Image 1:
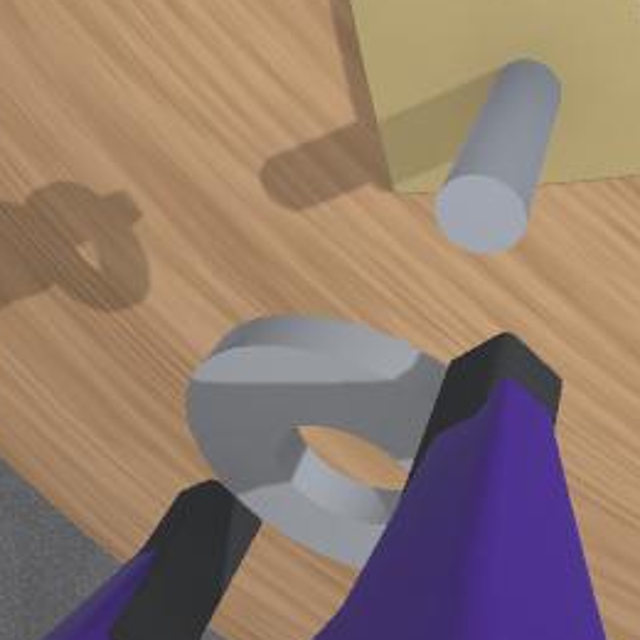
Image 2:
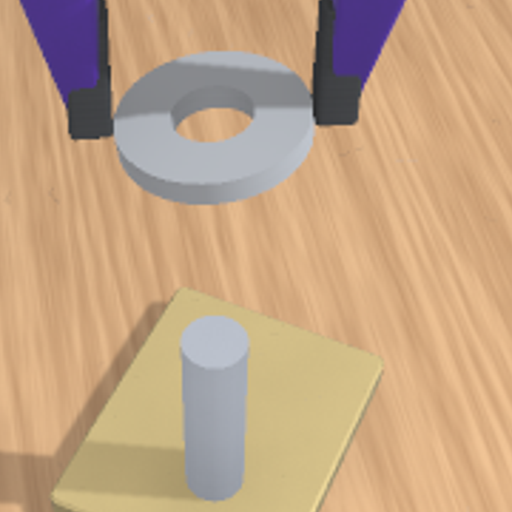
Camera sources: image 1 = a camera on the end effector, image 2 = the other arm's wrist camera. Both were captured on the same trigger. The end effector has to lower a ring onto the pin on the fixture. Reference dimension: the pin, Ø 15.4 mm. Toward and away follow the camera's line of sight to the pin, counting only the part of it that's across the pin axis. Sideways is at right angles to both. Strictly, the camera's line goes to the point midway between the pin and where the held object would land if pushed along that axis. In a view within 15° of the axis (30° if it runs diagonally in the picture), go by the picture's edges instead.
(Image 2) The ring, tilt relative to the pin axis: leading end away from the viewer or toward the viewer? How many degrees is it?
away, 0.4°

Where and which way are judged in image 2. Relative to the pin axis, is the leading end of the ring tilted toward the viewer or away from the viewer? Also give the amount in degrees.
away, 0.4°

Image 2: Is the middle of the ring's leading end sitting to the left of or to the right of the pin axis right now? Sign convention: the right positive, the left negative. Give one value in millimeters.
0

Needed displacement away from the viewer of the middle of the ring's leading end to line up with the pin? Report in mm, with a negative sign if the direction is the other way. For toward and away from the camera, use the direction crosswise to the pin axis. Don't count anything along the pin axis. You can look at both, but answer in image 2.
-3

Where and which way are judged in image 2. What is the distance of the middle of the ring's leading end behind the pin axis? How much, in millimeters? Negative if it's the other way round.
3

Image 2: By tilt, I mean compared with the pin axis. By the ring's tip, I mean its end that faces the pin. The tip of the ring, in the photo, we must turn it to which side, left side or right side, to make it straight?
left

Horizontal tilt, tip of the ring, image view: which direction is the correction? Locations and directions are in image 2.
Left

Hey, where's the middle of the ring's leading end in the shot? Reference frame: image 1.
[364, 443]

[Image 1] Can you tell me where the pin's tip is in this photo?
[480, 215]

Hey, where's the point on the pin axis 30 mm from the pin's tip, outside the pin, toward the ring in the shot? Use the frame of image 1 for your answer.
[441, 318]

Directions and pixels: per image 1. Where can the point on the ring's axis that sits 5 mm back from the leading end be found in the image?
[348, 474]

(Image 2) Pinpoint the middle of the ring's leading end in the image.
[215, 135]

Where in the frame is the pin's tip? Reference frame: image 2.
[214, 341]

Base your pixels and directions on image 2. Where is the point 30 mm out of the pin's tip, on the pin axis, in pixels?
[215, 251]

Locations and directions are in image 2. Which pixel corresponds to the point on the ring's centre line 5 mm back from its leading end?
[212, 115]

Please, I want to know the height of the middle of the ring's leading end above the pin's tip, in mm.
59 mm

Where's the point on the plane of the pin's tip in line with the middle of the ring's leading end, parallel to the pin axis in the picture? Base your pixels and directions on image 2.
[213, 330]

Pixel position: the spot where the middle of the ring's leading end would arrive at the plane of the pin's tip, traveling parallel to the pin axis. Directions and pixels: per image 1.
[466, 201]

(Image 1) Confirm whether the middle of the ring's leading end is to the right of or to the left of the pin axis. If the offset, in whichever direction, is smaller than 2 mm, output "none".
left
